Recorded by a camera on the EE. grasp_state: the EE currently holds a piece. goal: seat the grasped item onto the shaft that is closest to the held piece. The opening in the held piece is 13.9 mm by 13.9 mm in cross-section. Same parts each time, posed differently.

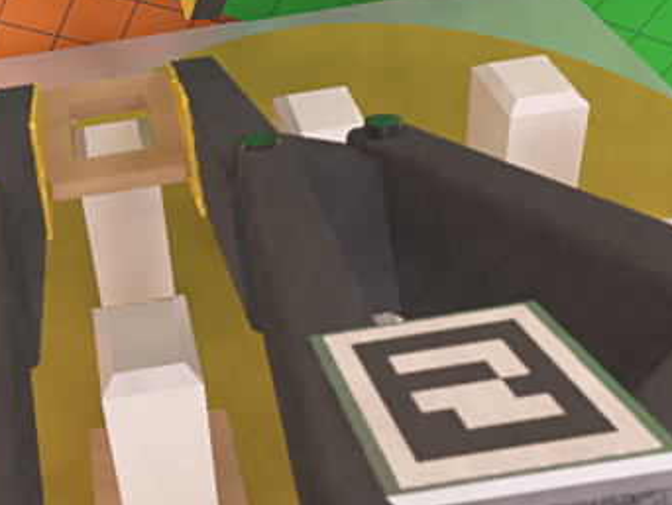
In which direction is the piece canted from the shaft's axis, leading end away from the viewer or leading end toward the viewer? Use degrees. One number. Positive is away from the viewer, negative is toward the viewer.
0

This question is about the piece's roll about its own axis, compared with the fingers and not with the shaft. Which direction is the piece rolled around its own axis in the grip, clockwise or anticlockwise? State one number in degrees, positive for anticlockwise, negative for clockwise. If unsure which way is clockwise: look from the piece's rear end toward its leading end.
0

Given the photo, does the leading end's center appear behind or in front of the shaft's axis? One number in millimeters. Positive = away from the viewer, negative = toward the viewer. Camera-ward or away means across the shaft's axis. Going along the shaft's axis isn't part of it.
0
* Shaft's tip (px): (113, 142)
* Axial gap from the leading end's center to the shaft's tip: 0 mm

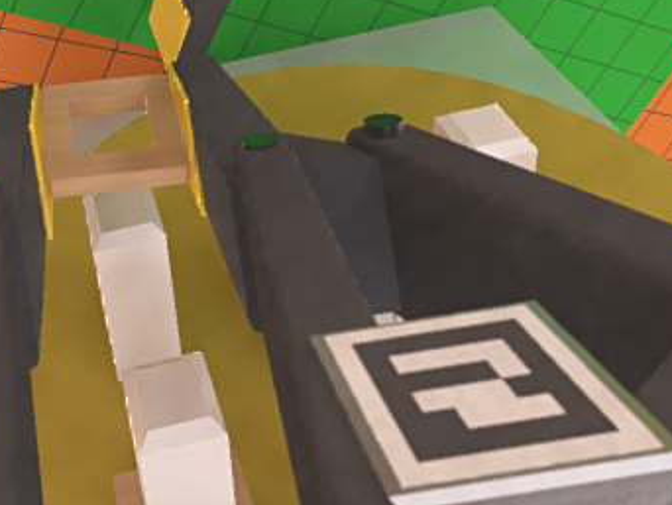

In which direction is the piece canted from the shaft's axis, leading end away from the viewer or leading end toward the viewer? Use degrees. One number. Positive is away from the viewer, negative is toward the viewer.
-1

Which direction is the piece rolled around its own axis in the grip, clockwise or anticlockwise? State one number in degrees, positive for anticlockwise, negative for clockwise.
0

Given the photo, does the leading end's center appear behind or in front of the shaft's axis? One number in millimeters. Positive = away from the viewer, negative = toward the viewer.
-5
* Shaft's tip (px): (121, 208)
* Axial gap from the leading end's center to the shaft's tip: 22 mm

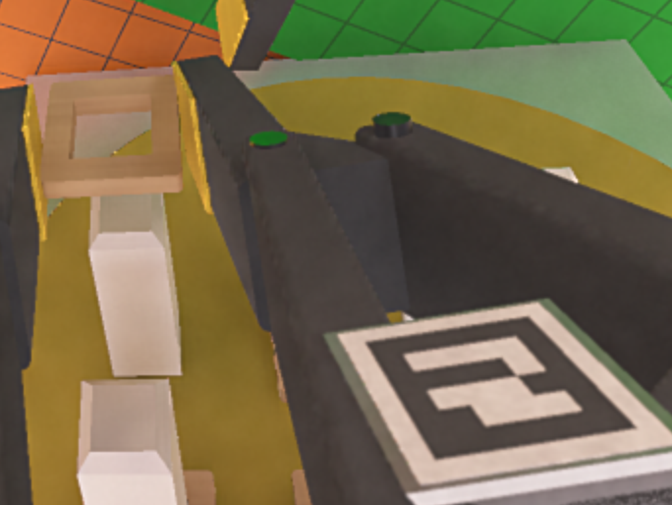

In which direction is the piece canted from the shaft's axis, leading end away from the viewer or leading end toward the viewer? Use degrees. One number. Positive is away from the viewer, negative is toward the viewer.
0

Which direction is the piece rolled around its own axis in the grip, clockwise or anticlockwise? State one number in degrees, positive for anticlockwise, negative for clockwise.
-8

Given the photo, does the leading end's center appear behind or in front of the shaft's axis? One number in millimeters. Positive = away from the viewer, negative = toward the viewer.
0
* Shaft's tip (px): (125, 210)
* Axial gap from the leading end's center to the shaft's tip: 18 mm

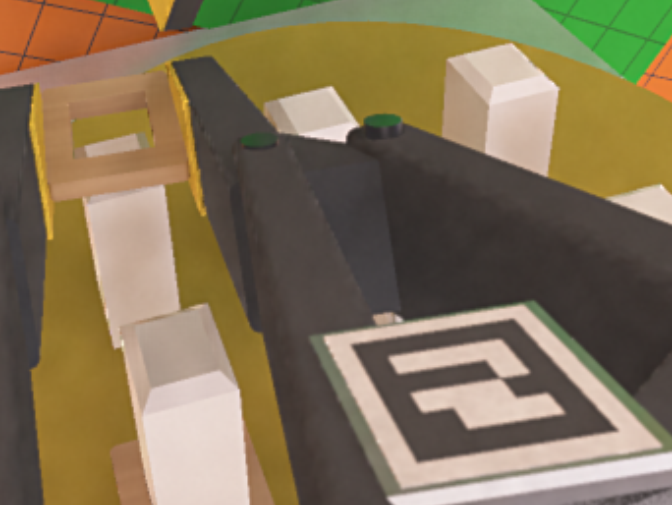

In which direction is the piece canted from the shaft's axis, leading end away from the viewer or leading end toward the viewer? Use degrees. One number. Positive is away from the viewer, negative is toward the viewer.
0

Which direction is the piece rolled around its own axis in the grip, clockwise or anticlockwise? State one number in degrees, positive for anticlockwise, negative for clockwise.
0

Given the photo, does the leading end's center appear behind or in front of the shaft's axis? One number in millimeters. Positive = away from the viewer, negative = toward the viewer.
0
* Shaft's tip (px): (115, 158)
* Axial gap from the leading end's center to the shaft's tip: 4 mm

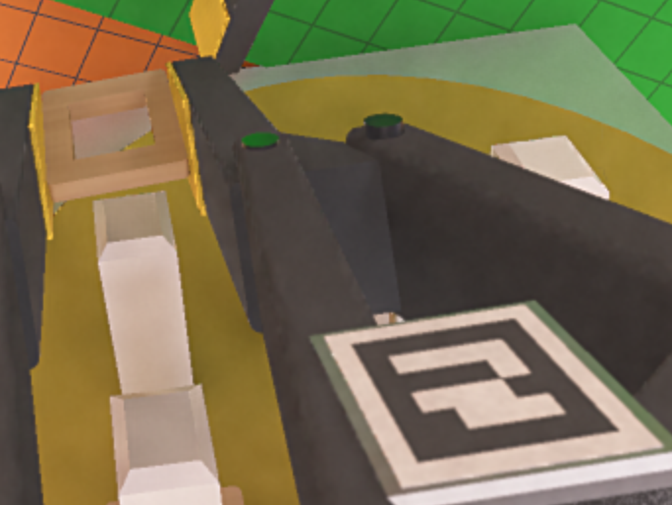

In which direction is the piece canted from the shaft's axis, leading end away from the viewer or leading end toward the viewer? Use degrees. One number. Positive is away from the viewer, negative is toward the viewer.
-1

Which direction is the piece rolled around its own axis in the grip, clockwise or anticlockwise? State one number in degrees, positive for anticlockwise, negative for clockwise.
0

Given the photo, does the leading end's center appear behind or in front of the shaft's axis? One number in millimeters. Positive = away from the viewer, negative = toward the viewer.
5
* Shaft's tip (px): (131, 217)
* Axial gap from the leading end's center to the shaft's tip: 14 mm

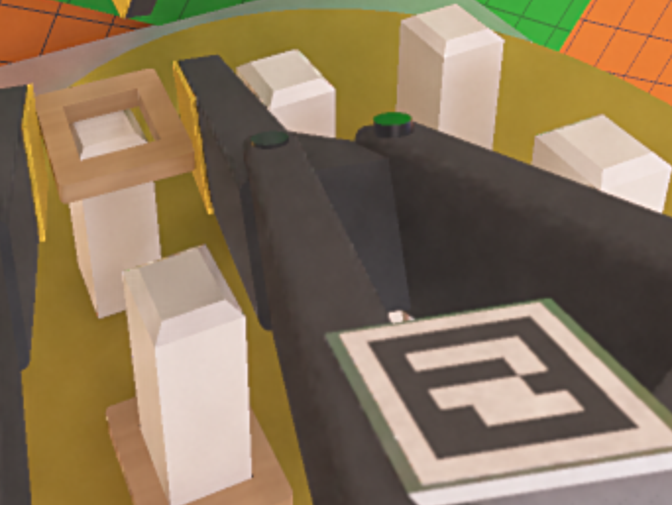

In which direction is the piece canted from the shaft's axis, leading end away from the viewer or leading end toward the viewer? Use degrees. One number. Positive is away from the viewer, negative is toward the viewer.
1

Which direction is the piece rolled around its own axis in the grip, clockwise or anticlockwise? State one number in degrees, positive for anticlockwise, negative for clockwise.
9

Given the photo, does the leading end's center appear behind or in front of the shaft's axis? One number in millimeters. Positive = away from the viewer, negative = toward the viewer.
-6
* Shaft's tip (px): (101, 122)
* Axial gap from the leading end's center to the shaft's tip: 1 mm

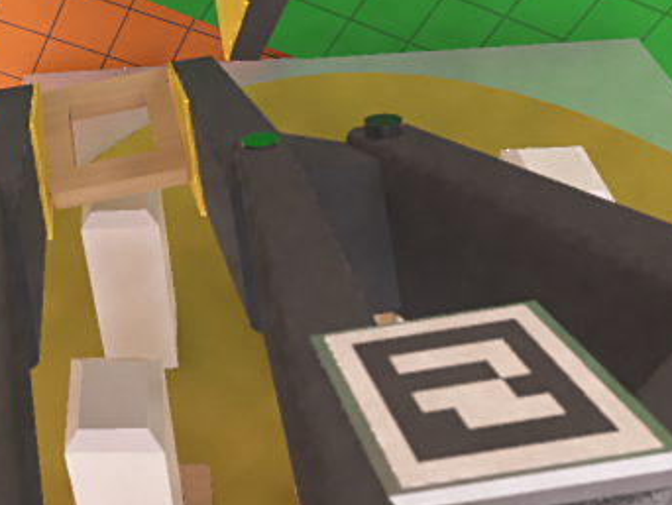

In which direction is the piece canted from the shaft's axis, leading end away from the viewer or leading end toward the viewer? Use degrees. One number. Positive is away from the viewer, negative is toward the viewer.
4

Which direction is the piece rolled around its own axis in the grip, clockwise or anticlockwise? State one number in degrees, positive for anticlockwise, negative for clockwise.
0

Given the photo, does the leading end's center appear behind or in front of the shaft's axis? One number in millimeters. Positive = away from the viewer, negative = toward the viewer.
2
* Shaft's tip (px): (119, 189)
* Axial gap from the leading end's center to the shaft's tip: 9 mm

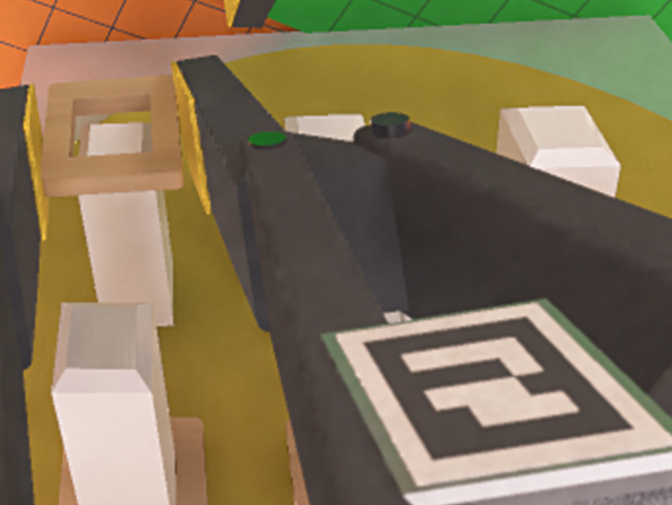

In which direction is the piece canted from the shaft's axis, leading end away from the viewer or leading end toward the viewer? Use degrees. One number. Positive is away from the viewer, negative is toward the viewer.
1

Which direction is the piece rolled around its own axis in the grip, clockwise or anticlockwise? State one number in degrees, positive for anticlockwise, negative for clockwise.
-7

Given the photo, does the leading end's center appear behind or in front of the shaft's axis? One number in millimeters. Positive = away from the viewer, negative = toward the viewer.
-2
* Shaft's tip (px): (115, 142)
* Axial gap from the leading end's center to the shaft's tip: 2 mm
